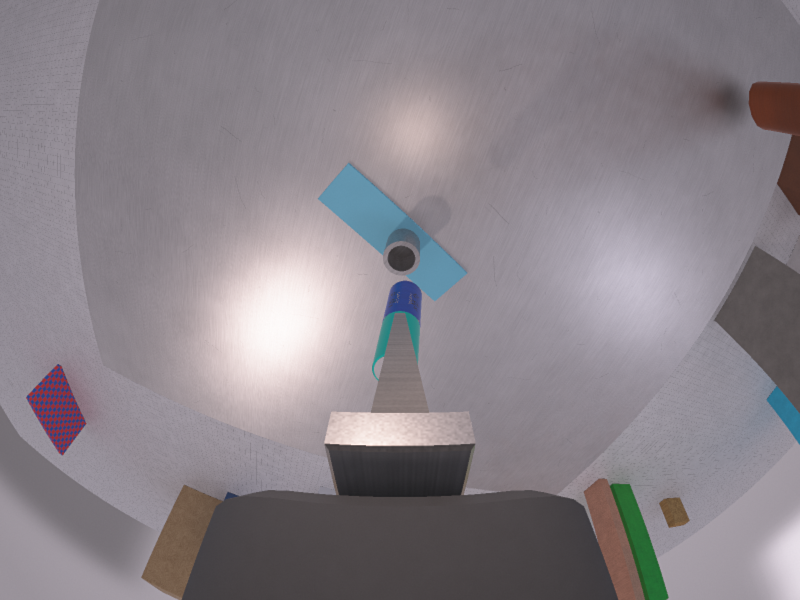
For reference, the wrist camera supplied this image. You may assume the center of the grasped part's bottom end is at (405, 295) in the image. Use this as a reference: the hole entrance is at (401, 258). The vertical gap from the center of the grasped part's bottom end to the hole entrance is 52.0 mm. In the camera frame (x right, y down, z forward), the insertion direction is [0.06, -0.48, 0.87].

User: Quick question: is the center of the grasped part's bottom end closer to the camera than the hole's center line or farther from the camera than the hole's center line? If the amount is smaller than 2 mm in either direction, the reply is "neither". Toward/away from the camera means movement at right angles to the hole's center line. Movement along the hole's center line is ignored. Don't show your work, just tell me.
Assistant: neither
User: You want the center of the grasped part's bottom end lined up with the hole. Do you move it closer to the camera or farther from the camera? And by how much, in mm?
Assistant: 0 mm
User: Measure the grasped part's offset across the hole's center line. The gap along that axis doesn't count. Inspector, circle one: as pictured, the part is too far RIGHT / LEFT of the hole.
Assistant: Right
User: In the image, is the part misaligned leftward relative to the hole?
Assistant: No
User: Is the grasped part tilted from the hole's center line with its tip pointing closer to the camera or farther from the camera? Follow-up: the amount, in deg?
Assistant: Farther, 0.1°
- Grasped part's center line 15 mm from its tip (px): (403, 308)
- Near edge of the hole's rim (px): (402, 245)
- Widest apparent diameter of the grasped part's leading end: 33 px
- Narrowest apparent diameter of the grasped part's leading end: 29 px
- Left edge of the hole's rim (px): (387, 257)
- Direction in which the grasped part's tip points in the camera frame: [0.08, -0.48, 0.88]
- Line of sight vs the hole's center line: 22.2°
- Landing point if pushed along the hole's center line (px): (408, 259)
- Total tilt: 1.5°
